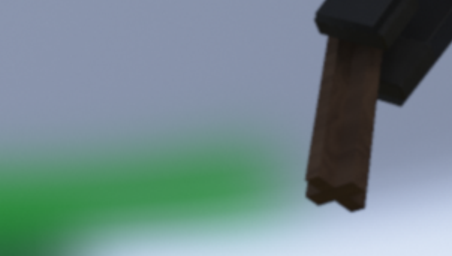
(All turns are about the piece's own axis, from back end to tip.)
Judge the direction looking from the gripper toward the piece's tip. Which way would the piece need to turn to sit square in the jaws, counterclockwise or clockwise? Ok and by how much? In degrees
31° counterclockwise

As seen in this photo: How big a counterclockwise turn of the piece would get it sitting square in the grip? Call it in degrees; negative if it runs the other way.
-31

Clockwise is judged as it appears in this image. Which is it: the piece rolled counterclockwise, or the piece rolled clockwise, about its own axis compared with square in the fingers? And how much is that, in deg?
31° counterclockwise

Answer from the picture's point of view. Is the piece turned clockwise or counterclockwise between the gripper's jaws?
counterclockwise
